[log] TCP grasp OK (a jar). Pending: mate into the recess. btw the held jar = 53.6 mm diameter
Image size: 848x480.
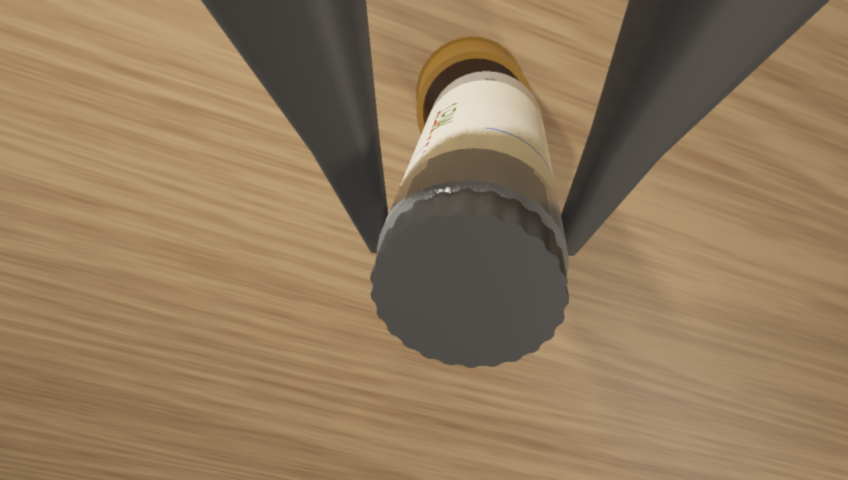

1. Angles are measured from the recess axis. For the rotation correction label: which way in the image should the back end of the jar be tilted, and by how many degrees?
Right, 8°

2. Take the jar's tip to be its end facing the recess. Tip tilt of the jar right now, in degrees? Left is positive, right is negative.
-8°

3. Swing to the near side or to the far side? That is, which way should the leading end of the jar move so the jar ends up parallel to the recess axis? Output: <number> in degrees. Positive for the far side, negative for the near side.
1

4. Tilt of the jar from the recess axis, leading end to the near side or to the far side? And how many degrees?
near side, 1 degree

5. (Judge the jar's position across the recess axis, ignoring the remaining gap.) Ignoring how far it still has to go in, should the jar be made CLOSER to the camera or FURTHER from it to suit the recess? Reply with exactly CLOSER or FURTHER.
FURTHER

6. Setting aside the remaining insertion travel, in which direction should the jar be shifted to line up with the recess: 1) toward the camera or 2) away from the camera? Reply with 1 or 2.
2

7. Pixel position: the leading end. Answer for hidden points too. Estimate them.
(485,127)

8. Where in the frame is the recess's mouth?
(474,112)

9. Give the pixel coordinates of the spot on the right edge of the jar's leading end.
(536,114)

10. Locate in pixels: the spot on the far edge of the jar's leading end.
(497,172)

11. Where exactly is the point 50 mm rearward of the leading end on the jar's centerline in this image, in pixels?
(480,171)

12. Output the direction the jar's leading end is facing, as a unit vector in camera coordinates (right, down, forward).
[0.12, -0.52, 0.84]

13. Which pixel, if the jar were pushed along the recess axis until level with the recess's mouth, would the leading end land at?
(479,109)

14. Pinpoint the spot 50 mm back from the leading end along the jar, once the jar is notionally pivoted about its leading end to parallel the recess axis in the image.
(496,164)

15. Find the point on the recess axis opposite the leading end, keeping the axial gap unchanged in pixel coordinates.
(479,131)
